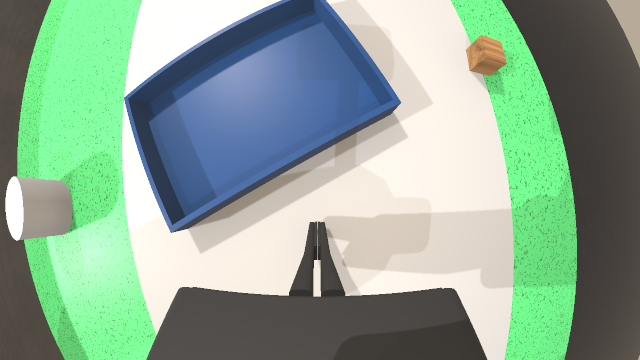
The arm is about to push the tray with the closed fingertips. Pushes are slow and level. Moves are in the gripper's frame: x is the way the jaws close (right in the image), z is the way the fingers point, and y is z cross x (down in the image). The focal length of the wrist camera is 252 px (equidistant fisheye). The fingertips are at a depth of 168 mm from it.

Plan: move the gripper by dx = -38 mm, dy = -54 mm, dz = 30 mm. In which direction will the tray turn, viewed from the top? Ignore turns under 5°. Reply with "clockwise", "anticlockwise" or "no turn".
no turn

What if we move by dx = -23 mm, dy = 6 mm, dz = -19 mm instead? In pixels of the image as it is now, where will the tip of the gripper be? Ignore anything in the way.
(281, 253)

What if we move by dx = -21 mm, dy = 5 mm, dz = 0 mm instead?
(286, 233)

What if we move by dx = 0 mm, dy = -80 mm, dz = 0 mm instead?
(317, 108)
